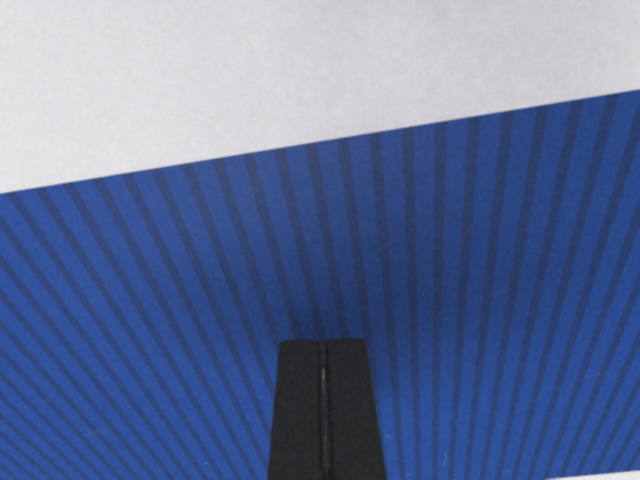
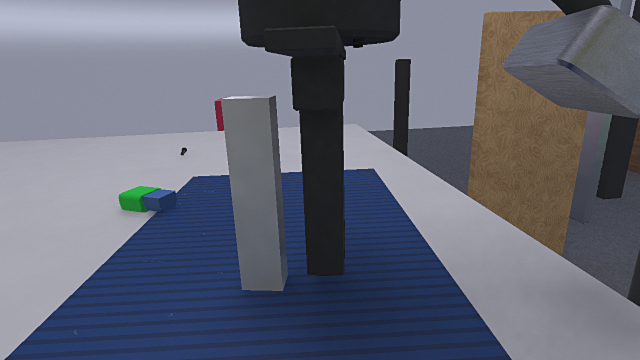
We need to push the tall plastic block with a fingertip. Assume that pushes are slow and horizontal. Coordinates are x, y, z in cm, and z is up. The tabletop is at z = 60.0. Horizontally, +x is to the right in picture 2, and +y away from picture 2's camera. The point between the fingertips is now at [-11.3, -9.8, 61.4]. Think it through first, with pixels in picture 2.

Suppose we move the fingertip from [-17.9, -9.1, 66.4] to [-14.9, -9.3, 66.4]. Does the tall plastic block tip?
Center of mass: [258, 196]
Path: [195, 169] to [252, 169]
The push is 6.4 cm up, and the edge of the base is 1.1 cm past the center of mass.
Tipping takes table friction over about 0.2, and most tables have more.
Answer: Yes.
